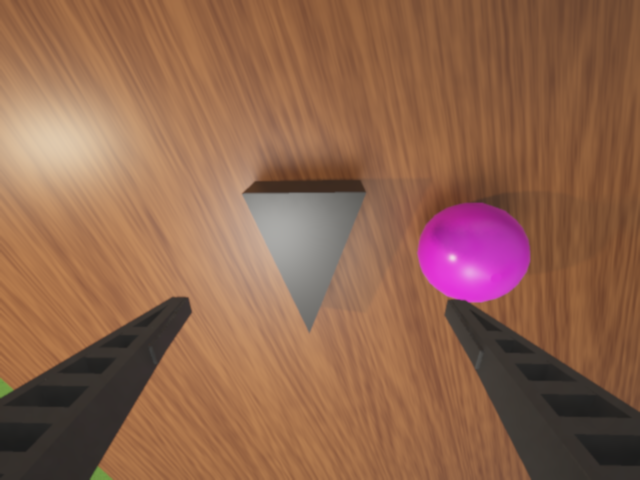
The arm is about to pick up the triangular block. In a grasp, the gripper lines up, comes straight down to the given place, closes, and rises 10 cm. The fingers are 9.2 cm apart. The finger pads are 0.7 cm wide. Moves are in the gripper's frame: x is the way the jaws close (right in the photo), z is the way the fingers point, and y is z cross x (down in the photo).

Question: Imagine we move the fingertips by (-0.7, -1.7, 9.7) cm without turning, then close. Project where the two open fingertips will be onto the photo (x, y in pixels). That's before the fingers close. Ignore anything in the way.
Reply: (240, 190) and (382, 190)

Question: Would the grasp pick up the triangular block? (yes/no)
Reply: yes

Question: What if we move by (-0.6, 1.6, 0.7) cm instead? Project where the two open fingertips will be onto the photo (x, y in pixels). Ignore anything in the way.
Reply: (191, 326) and (416, 328)

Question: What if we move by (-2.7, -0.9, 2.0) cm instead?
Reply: (143, 258) and (363, 259)

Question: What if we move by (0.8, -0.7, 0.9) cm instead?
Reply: (217, 274) and (460, 276)

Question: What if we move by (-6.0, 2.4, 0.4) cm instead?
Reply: (63, 343) and (282, 346)
